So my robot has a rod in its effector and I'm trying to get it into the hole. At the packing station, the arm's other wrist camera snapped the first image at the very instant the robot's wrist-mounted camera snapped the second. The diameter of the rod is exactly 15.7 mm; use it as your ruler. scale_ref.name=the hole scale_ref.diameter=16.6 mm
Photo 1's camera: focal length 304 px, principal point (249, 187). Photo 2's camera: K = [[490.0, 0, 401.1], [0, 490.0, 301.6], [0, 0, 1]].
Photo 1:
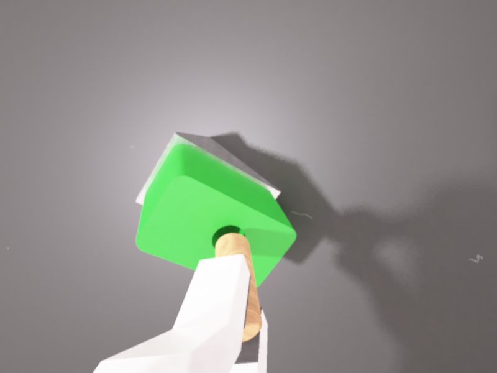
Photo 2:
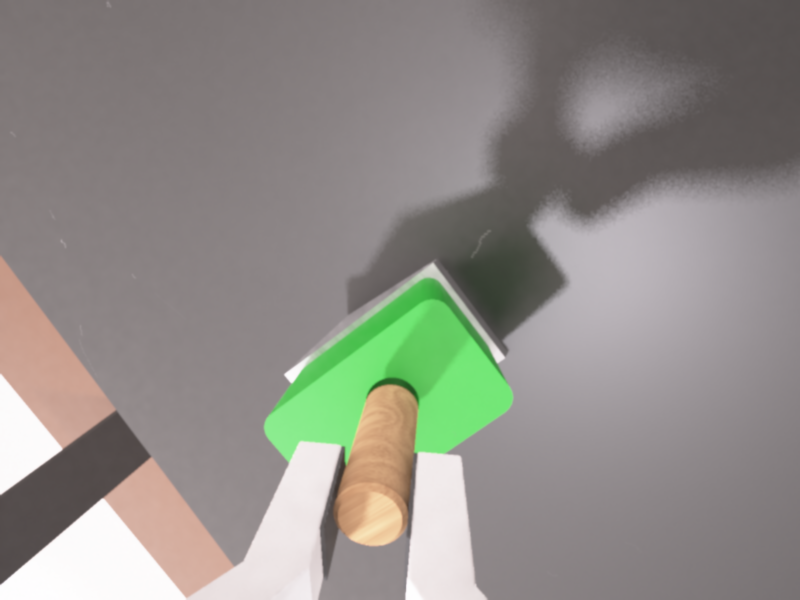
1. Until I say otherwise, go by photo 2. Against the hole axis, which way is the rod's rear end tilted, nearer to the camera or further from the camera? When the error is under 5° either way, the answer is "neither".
Further

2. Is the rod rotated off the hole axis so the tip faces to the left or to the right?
Right

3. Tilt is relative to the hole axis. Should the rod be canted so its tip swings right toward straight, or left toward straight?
Left
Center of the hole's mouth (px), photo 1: (228, 239)
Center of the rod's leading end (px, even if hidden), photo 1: (232, 245)
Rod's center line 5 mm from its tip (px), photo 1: (232, 252)
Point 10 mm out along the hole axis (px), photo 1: (232, 252)
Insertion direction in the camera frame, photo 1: [-0.21, -0.43, 0.88]
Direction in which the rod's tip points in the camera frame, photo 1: [-0.10, -0.42, 0.90]
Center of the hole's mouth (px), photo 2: (392, 403)
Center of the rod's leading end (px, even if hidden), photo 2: (391, 407)
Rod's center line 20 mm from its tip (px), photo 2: (384, 446)
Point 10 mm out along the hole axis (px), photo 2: (390, 416)
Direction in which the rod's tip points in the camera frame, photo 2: [0.08, -0.29, 0.95]
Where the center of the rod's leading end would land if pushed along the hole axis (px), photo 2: (392, 400)
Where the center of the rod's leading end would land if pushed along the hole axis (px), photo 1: (230, 239)

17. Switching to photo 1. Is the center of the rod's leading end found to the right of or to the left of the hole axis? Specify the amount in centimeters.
0.09 cm right
